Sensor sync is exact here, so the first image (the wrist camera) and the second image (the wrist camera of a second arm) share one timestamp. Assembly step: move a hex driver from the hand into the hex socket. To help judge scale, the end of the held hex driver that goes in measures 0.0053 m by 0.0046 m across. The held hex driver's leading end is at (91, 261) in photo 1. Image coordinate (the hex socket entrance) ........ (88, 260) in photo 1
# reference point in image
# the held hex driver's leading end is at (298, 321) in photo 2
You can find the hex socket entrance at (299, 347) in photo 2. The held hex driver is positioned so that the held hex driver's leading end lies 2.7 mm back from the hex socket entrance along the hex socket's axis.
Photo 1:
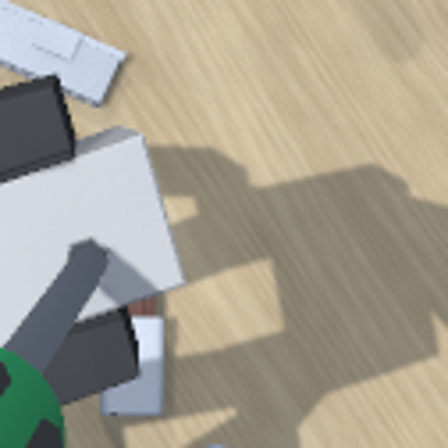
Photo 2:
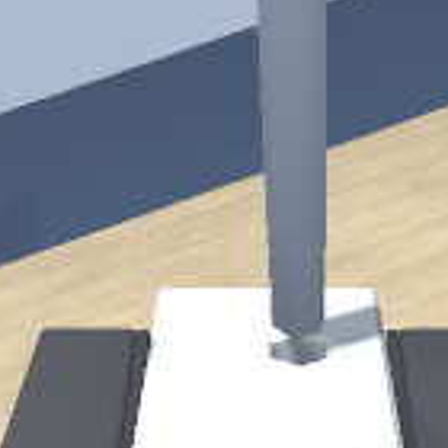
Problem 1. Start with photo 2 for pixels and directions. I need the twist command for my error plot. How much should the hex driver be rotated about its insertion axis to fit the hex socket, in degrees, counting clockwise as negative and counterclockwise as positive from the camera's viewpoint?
14°
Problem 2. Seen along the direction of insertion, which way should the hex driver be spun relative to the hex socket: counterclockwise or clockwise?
It should be spun counterclockwise.
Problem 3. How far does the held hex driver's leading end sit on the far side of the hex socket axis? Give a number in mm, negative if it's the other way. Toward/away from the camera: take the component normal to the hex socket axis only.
0
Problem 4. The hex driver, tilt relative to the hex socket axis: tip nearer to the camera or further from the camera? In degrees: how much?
17 degrees further
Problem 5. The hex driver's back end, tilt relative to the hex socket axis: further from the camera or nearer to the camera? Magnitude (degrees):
17 degrees nearer
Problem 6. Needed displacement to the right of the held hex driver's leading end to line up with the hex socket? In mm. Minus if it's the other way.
0
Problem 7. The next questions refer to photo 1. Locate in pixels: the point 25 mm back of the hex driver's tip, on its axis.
(63, 301)
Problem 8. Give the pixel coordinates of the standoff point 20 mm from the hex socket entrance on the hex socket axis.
(112, 281)
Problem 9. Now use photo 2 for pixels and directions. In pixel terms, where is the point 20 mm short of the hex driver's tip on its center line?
(295, 154)
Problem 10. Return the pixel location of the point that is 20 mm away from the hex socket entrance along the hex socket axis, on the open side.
(302, 148)
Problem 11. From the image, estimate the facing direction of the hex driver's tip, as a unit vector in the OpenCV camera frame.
[0.03, 0.76, 0.65]
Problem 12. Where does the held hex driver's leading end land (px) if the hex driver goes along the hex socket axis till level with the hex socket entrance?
(298, 347)
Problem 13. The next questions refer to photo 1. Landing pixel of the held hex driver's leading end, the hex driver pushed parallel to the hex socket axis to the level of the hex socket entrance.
(88, 259)
